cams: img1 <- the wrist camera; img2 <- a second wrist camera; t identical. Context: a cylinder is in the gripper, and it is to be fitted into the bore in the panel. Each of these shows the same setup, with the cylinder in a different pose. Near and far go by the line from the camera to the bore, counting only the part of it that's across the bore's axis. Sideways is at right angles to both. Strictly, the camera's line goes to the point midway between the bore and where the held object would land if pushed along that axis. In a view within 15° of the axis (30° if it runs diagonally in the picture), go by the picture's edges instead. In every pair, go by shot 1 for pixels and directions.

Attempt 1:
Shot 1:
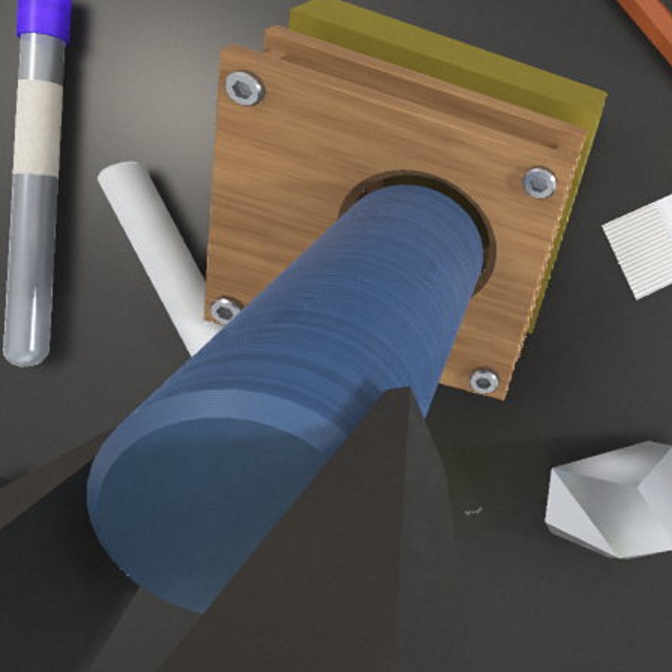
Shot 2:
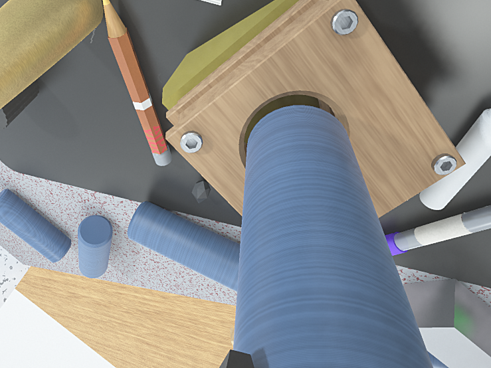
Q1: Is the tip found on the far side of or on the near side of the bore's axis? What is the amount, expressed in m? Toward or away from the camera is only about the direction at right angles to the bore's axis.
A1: Far side, 0.0001 m
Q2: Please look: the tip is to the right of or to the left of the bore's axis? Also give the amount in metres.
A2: Right, 0.0001 m
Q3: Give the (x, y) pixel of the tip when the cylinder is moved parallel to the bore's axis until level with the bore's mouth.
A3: (417, 243)

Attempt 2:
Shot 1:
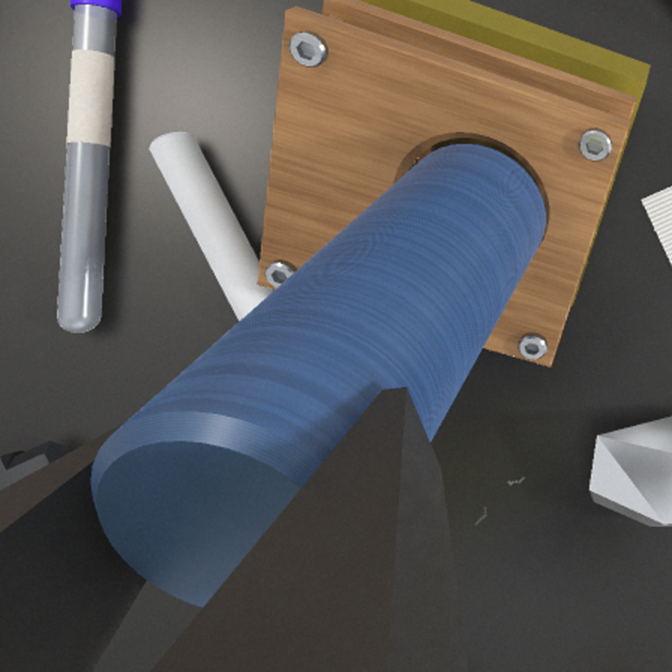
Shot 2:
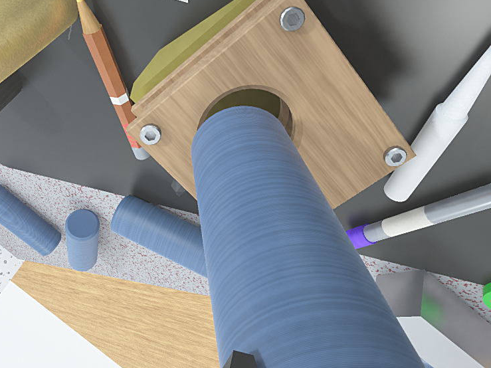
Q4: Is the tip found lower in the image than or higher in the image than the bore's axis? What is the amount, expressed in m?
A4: Higher, 0.0027 m
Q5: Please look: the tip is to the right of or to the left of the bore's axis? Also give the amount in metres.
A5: Right, 0.0036 m
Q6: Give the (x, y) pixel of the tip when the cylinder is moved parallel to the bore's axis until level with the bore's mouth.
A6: (486, 194)
